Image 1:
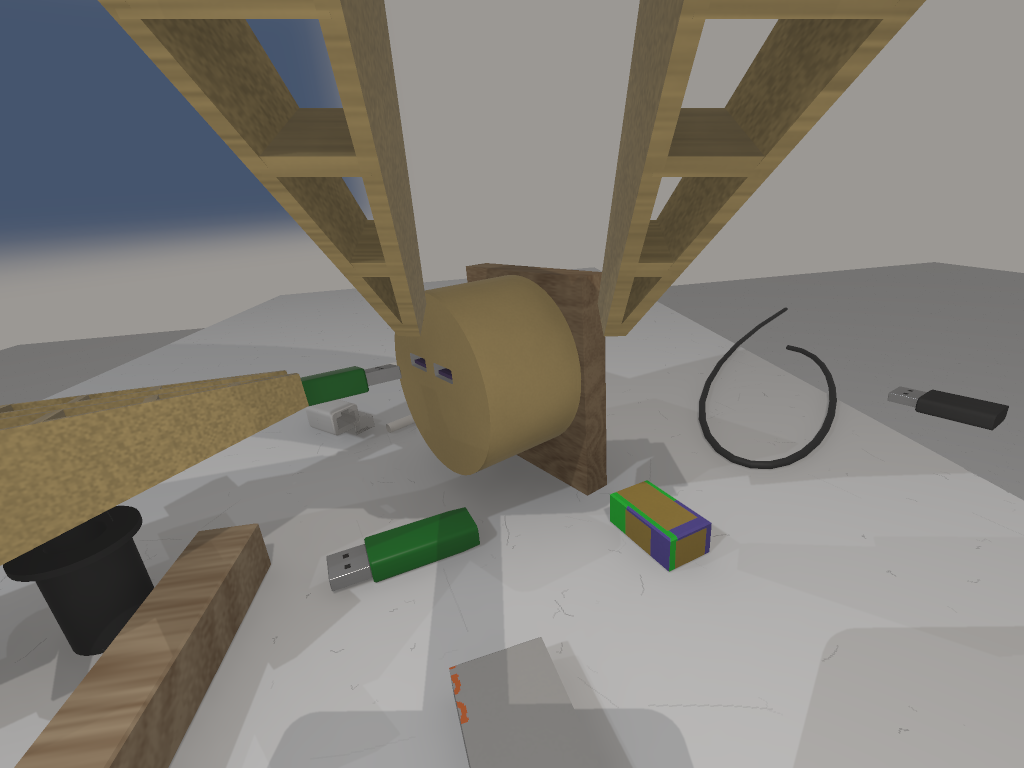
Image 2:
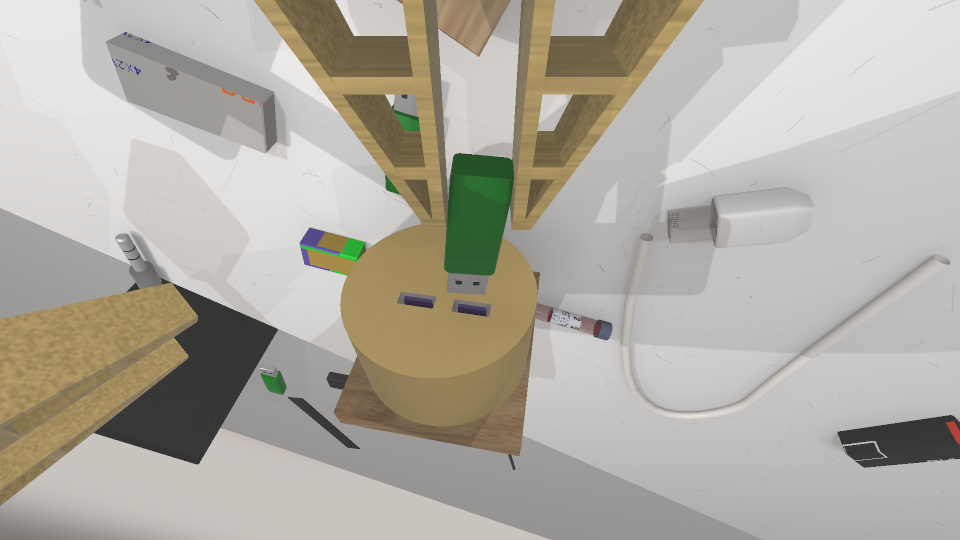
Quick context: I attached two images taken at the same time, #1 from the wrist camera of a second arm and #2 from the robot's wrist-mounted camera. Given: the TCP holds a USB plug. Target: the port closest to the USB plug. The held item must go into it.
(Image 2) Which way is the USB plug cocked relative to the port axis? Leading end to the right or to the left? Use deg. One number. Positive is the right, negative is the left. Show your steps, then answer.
Leading end at (466, 288)
30 mm back along its center line: (475, 219)
If it were straight, that would be at (463, 216)
The difference has a component of 12.8 px to the right
At about 3.88 px/mm, that's 12.8 / 3.88 = 3.3 mm
Its tail end leans asin(3.3 / 30) = 6° that way, so its leading end points to the left
=> -6
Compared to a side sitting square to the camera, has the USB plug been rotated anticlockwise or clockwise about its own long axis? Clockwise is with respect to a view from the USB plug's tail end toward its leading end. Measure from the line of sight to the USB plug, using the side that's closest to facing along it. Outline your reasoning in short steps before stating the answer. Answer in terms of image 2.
Across its leading end, its midline runs from (446, 287) to (485, 289)
Square to the camera, that would run from (447, 285) to (484, 291)
So it's rolled about 5° anticlockwise
=> Anticlockwise
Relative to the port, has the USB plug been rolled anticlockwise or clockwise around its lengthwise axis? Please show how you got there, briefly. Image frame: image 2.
Across its leading end, its midline runs from (446, 287) to (485, 289)
Matched to the port, that would run from (447, 284) to (484, 292)
So it's rolled about 10° anticlockwise
=> Anticlockwise
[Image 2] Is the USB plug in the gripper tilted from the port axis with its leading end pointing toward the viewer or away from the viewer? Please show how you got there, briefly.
If it were straight, the USB plug would be seen about 38° from end-on
It's seen about 37° from end-on
Its tail end leans 38 - 37 = 1° toward the viewer, so its leading end points away from the viewer
=> Away
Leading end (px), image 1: (396, 370)
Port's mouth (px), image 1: (418, 362)
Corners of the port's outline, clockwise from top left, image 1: (409, 352), (425, 359), (427, 372), (411, 365)
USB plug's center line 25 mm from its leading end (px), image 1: (323, 387)
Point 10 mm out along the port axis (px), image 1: (393, 369)
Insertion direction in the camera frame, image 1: [0.80, -0.27, 0.54]
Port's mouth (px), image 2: (471, 307)
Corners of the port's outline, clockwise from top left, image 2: (454, 299), (491, 304), (489, 317), (451, 311)
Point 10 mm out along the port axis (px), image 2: (471, 289)
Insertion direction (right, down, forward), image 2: [0.00, 0.65, 0.76]
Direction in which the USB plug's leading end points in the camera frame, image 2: [-0.11, 0.63, 0.77]
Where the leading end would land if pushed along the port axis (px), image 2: (466, 306)
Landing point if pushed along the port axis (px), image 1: (420, 364)
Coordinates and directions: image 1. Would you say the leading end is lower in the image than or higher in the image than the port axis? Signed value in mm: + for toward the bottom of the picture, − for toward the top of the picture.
0.9
